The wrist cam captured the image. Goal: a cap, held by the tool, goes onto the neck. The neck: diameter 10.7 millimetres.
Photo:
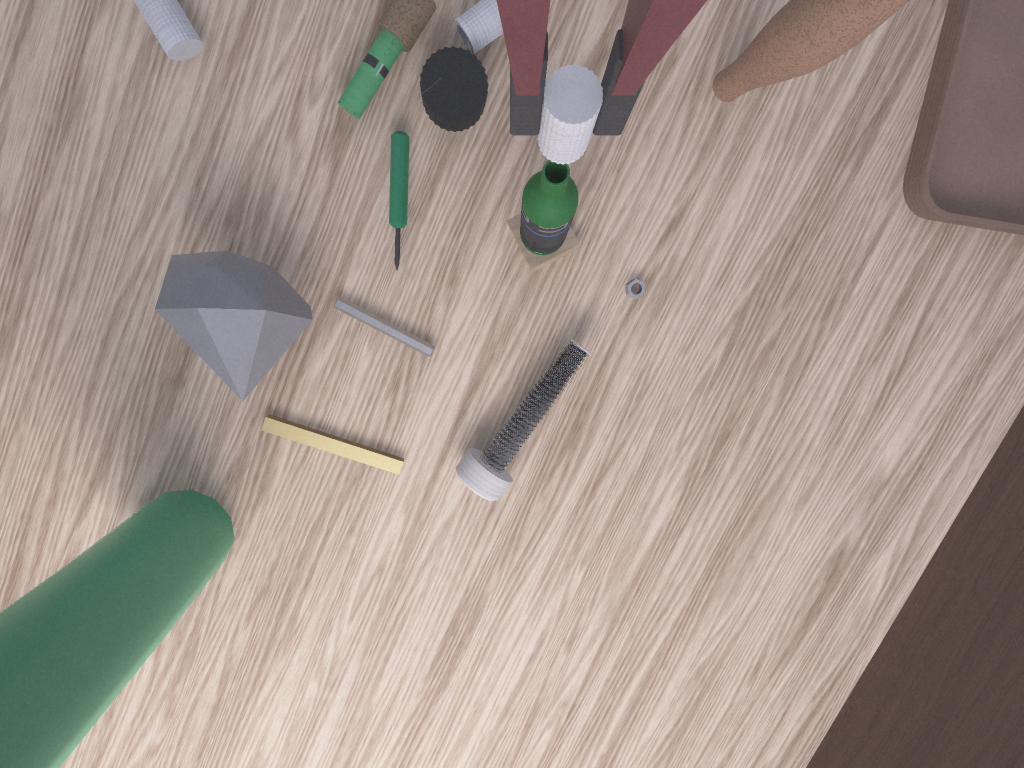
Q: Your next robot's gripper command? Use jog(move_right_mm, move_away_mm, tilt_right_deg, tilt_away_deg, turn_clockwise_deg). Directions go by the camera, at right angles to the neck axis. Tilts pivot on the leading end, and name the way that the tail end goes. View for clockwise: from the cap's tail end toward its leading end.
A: jog(0.1, 0.4, 0, 0, 0)
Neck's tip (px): [556, 172]
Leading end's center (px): [563, 139]
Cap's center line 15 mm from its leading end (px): [568, 117]
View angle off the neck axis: 21°
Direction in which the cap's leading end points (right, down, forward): [-0.01, 0.00, 1.00]
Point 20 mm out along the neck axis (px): [560, 150]
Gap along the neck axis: 29.7 mm
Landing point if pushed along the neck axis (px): [555, 172]
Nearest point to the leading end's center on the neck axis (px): [563, 138]
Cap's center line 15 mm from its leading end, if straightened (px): [567, 117]
